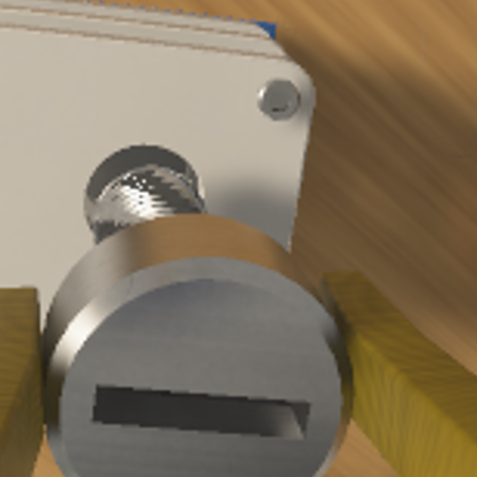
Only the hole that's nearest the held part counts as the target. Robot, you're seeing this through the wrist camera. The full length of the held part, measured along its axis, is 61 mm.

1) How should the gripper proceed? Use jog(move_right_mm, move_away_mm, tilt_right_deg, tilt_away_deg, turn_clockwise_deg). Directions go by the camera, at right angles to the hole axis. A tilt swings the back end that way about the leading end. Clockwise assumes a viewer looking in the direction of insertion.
jog(-0.1, -0.1, 0, 0, 0)

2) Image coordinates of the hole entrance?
[143, 202]

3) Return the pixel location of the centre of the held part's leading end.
[149, 218]

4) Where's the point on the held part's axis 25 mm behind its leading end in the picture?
[166, 282]

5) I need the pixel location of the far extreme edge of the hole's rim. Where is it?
[158, 257]

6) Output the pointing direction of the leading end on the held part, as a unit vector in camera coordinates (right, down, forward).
[-0.09, -0.33, 0.94]

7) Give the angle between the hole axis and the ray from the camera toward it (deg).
18

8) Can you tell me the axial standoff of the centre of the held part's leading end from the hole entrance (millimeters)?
7.5

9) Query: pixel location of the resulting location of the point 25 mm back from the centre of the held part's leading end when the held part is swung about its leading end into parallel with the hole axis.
[165, 282]

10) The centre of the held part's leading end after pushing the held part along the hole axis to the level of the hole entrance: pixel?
[144, 203]
